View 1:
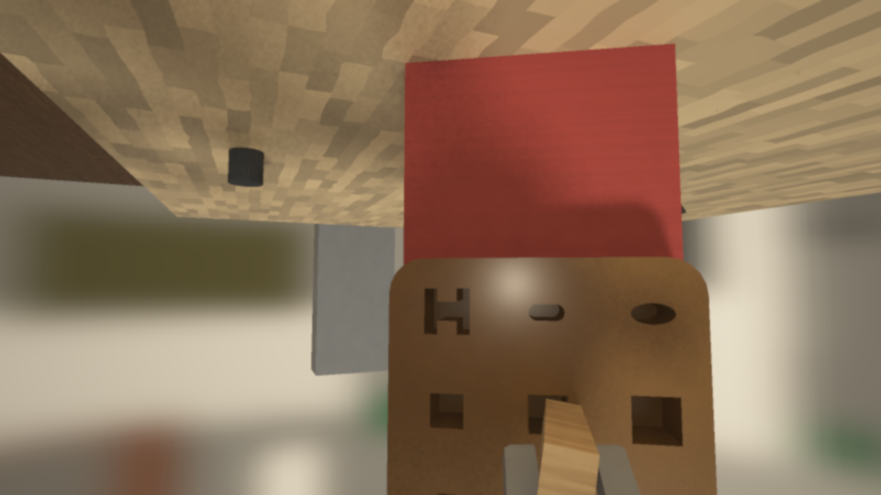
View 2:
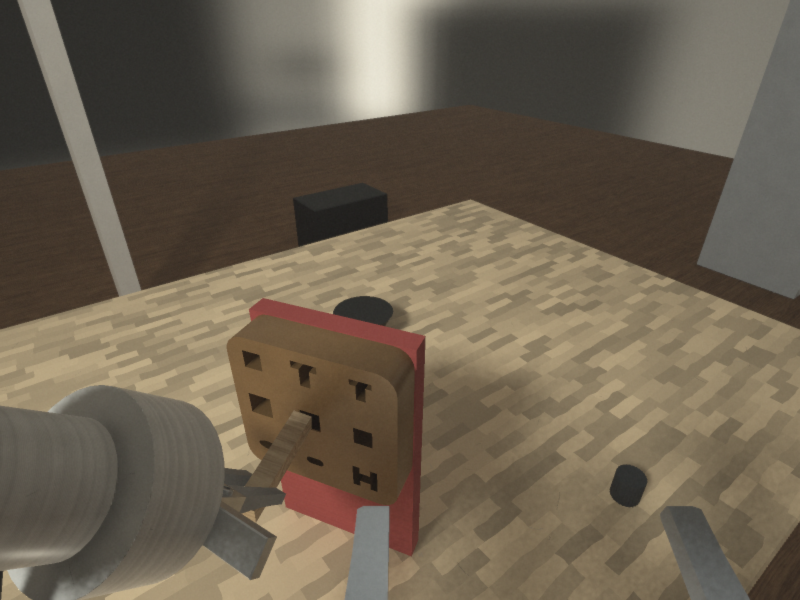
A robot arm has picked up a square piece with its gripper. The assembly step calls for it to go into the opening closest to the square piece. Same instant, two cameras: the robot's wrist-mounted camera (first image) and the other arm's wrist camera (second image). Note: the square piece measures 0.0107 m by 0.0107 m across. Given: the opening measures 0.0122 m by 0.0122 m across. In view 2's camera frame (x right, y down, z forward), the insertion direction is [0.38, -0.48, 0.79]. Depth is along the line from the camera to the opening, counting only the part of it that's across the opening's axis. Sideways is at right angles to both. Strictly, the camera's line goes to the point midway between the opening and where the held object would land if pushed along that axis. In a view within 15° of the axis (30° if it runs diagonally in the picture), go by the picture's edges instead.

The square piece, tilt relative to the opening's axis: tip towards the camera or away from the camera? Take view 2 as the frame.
towards
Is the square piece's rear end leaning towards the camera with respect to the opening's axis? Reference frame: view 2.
no
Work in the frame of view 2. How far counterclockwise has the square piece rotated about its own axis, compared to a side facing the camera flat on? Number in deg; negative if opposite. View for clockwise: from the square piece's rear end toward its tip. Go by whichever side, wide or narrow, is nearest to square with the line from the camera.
20
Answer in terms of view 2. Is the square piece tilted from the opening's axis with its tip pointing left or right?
left
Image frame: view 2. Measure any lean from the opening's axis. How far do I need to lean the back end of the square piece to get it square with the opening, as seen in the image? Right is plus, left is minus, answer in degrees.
-6°
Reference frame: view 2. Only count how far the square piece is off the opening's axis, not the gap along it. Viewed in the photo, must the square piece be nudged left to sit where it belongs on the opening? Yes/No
No
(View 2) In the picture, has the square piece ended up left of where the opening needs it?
Yes
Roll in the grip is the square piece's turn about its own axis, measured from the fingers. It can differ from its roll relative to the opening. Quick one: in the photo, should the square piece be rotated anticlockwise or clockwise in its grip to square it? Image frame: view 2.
It should be rotated anticlockwise in its grip.
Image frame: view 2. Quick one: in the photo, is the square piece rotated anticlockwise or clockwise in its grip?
It's rotated clockwise in its grip.
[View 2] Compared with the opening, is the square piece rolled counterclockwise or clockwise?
clockwise
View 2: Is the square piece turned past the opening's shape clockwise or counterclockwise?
clockwise
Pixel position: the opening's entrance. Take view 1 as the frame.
(548, 415)
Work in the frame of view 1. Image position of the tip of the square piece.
(561, 419)
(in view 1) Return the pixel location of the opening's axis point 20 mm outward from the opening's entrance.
(553, 435)
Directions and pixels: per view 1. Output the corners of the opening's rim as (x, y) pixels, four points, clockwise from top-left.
(528, 395), (567, 397), (568, 436), (528, 434)
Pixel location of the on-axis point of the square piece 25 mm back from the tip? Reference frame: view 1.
(563, 437)
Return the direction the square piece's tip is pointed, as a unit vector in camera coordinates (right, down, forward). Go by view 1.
[0.22, 0.16, 0.96]
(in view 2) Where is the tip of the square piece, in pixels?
(302, 419)
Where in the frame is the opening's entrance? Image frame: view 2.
(309, 421)
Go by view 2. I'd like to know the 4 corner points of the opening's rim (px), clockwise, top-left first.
(299, 410), (318, 416), (320, 432), (301, 426)
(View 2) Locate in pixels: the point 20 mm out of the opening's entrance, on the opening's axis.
(290, 446)
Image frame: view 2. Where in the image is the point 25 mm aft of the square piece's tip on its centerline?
(280, 455)
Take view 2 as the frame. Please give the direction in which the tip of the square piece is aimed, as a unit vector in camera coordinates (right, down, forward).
[0.31, -0.56, 0.77]
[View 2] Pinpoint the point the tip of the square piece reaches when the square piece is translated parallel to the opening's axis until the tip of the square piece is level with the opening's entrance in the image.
(303, 418)
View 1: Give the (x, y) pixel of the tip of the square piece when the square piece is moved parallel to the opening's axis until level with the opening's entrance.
(560, 418)
